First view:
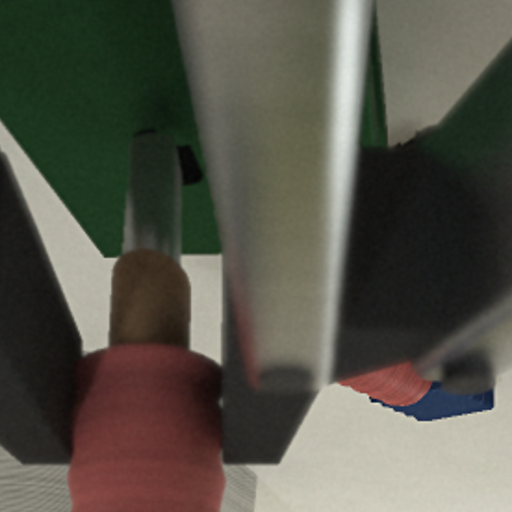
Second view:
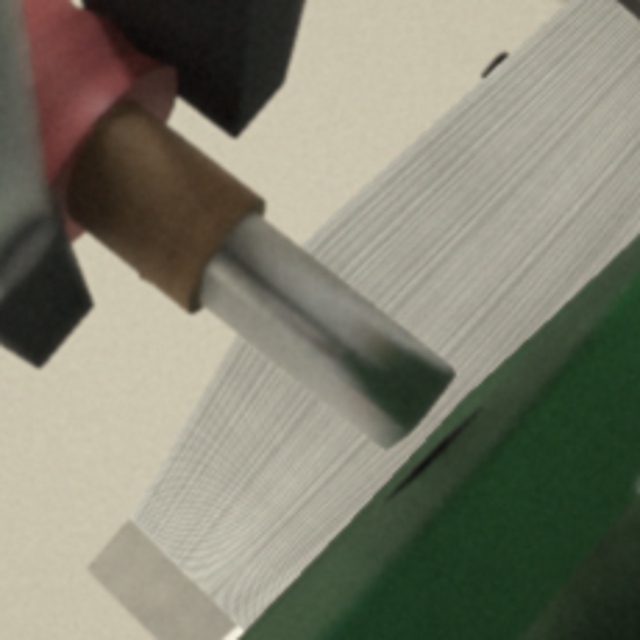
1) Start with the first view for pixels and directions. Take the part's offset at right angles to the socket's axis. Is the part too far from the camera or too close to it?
Too close to the camera, by 4.1 mm.
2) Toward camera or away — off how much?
4.1 mm toward the camera.
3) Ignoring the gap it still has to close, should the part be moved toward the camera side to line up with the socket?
No
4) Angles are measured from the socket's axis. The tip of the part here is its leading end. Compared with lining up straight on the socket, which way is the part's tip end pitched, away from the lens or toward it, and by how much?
Away from the lens, 2.0°
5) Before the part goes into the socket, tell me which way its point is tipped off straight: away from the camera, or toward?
Away
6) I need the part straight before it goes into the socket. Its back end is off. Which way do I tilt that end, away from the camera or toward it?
Away from the camera.
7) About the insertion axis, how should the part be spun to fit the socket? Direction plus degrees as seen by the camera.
CCW 9.4°
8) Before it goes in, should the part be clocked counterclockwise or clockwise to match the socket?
counterclockwise
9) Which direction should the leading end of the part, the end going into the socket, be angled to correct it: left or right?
right
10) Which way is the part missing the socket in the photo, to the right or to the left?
It's missing it to the left.
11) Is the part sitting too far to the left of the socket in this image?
Yes
